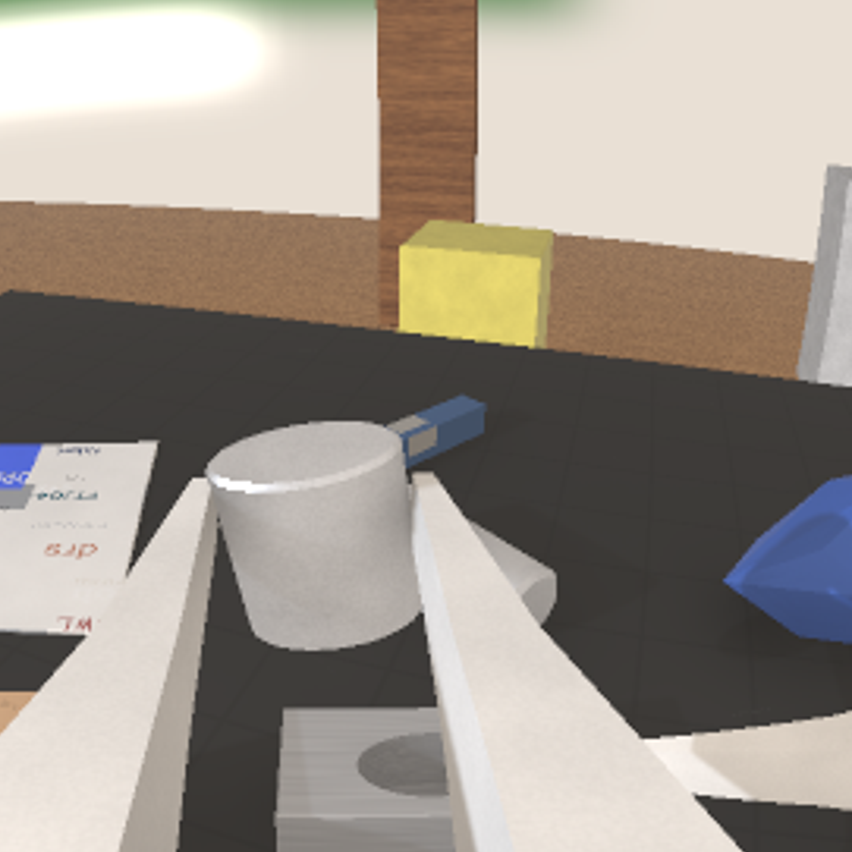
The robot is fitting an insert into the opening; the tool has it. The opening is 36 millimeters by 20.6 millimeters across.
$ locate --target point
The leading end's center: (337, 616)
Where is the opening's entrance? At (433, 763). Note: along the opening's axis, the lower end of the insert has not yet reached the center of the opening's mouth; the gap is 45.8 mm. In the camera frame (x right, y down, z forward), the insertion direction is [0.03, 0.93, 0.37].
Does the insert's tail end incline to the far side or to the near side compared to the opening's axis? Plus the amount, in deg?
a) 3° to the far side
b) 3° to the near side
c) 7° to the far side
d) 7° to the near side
d

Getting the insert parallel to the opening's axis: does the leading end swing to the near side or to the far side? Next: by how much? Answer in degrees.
7° to the near side

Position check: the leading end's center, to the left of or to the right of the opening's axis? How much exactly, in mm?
23 mm left

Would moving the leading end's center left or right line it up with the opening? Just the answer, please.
Right

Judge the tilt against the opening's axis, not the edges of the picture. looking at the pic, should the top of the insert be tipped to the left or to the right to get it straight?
right

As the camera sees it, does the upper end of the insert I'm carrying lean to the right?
No

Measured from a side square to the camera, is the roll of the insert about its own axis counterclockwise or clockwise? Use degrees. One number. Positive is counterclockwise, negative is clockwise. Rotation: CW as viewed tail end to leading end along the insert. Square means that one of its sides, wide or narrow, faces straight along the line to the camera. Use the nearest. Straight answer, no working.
-6
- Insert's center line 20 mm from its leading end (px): (321, 543)
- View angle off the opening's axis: 42°
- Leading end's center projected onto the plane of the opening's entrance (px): (335, 764)
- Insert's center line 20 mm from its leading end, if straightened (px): (337, 535)
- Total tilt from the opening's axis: 11°
